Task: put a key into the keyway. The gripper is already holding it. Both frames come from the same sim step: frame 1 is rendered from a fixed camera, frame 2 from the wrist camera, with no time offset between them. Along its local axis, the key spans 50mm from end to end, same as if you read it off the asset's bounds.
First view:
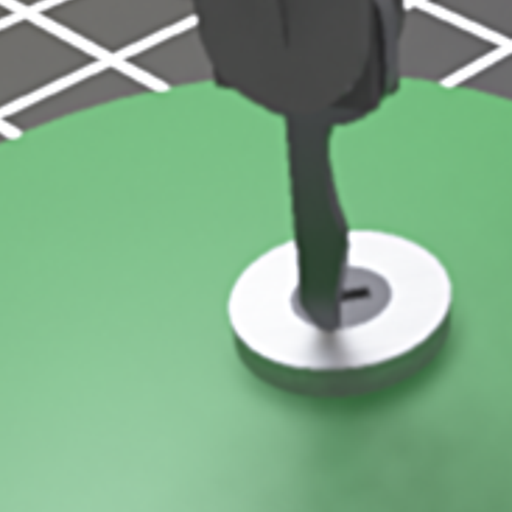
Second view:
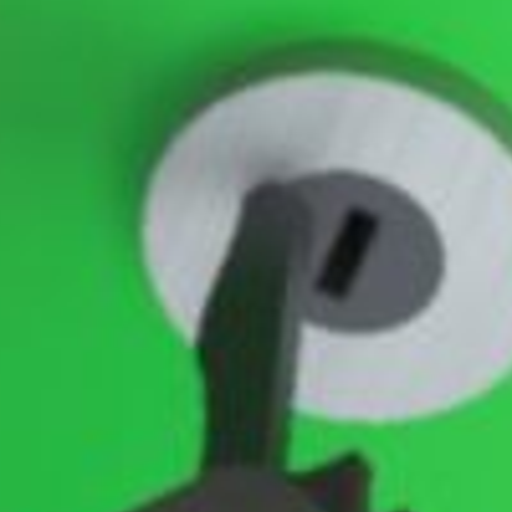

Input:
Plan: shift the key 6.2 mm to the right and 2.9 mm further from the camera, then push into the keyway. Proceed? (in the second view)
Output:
No. Tilt the key's tail end 7° to the left, pivoting on its leading end. Roll it 36° anticlockwise, as seen from its tail end. Then make that move, and push it straight in.
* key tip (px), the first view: (329, 327)
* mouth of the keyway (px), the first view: (341, 296)
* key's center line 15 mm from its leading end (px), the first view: (321, 218)
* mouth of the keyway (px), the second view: (347, 253)
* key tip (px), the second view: (265, 196)
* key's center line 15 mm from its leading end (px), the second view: (244, 353)
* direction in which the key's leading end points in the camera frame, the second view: [0.00, -0.45, 0.89]
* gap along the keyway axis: 0.7 mm
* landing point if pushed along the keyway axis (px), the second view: (267, 189)
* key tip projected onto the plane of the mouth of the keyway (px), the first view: (329, 331)
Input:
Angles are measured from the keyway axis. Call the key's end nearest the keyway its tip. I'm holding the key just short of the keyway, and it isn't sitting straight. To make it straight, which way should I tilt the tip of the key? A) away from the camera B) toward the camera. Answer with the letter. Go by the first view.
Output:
A
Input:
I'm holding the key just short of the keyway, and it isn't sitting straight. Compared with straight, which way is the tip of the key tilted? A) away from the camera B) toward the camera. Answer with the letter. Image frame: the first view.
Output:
B
